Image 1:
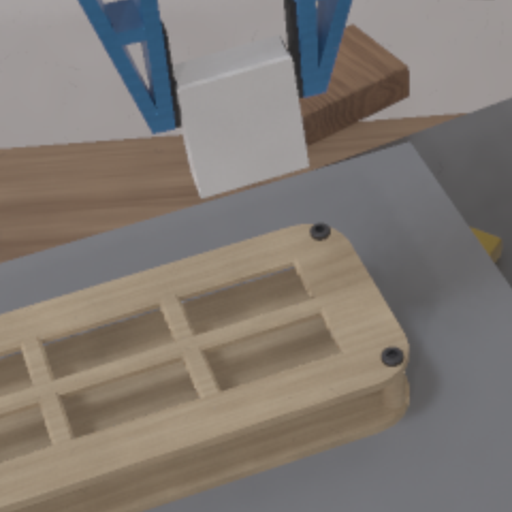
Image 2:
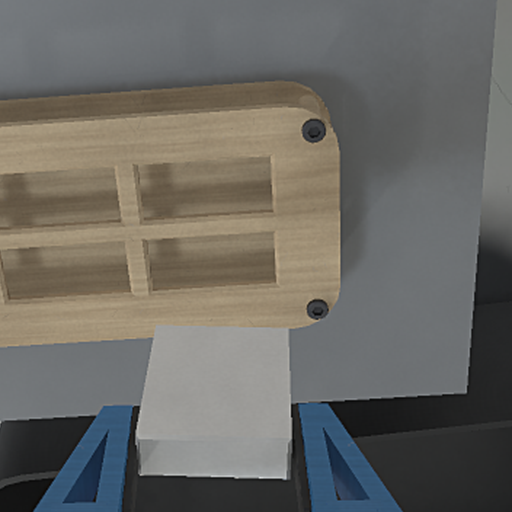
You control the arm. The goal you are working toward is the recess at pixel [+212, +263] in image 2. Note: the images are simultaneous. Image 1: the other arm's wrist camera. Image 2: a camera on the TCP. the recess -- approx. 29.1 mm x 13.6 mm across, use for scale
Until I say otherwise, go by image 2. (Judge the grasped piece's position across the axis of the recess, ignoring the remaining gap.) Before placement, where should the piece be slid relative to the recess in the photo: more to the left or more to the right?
It should be slid more to the left.

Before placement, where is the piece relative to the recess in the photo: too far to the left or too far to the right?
It's too far to the right.

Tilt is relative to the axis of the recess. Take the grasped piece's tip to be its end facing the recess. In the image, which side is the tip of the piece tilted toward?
Right

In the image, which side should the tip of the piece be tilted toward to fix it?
Left

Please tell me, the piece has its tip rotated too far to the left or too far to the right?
Too far to the right.

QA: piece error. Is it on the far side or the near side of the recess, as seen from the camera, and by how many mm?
Near side, 9 mm

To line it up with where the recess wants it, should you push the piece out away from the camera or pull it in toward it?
Push out

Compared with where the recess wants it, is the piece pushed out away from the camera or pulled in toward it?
Pulled in

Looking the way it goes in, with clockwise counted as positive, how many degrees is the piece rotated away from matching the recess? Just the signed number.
+4

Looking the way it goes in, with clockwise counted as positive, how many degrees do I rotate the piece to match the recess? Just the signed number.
-4
